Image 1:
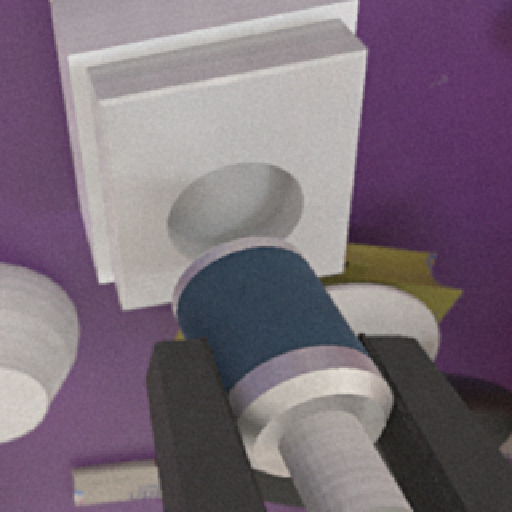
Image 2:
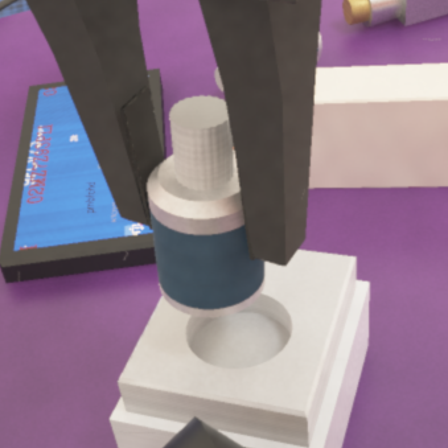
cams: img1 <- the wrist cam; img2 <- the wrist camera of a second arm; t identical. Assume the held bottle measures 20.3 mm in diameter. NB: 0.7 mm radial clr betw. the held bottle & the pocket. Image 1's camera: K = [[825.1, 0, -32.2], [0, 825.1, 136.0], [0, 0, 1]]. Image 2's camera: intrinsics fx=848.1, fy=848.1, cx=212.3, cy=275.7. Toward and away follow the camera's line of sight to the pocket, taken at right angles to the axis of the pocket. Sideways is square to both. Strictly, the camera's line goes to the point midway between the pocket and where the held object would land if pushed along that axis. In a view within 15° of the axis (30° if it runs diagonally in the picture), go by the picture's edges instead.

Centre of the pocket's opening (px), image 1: (235, 216)
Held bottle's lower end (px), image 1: (234, 279)
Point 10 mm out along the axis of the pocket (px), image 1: (256, 261)
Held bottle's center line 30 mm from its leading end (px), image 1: (330, 458)
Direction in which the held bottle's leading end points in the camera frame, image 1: [-0.11, -0.56, 0.82]
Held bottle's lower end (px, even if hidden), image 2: (212, 287)
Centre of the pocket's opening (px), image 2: (238, 328)
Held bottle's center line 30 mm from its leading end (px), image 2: (203, 158)
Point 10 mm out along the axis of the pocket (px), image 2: (234, 292)
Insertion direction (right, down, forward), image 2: [0.11, 0.74, 0.67]
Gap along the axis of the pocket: 11.7 mm
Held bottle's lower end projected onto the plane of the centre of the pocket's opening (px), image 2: (219, 329)
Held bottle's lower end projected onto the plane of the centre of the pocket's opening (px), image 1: (211, 225)
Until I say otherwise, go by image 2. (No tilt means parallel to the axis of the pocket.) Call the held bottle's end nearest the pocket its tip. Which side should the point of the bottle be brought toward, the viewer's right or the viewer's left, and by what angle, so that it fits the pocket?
The viewer's right, 3°
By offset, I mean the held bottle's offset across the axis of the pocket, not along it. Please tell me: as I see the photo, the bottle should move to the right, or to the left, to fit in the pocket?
To the right
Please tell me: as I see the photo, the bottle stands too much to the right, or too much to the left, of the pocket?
Too much to the left
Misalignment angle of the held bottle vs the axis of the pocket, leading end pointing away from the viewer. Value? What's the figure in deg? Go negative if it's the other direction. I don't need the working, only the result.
1
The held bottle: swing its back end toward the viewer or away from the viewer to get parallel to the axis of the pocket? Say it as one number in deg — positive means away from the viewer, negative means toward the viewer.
1
